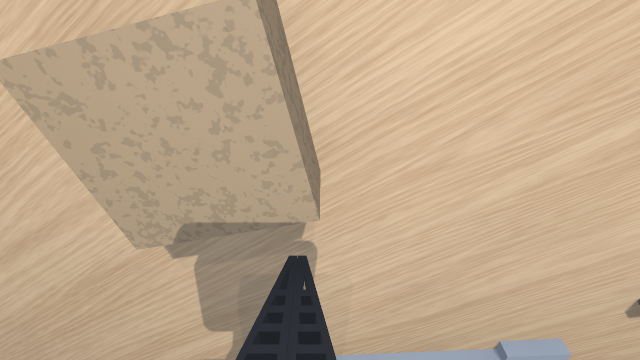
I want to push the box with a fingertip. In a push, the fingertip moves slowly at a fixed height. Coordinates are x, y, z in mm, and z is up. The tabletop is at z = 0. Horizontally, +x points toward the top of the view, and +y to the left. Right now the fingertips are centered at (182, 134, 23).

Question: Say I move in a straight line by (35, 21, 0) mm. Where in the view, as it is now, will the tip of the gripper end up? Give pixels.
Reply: (234, 193)

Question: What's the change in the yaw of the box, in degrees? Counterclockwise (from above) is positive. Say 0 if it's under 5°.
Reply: 0

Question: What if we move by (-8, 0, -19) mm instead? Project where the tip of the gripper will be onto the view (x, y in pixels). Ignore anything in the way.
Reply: (301, 242)
